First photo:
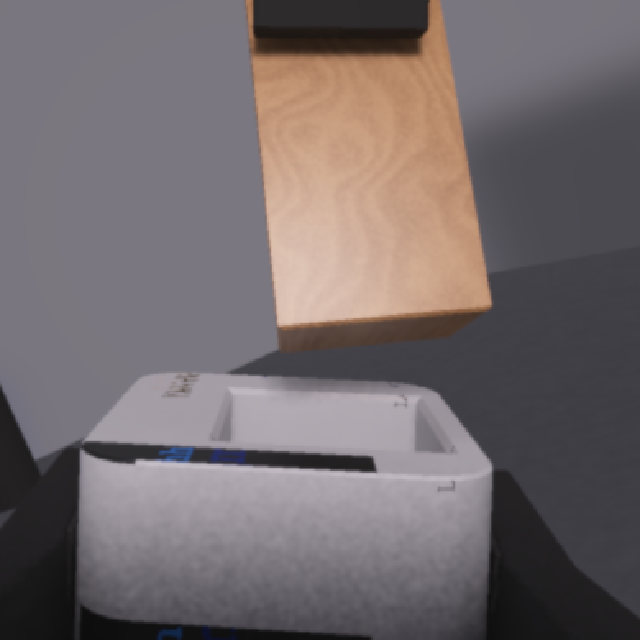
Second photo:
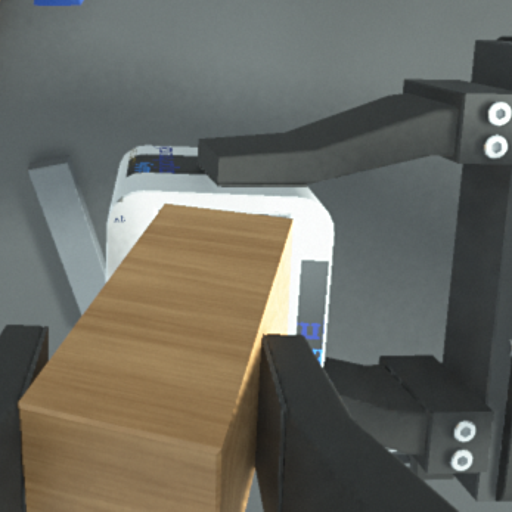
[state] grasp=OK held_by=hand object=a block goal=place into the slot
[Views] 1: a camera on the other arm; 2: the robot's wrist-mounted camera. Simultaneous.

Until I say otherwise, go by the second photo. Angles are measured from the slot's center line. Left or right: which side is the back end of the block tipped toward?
Left
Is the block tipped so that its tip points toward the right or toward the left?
Its tip points toward the right.
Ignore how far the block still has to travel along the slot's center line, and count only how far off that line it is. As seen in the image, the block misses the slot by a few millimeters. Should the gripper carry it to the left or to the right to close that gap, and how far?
To the left, 2 mm
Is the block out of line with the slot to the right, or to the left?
right
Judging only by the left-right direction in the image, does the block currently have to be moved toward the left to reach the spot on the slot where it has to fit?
Yes
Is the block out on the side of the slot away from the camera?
No
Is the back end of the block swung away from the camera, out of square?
Yes
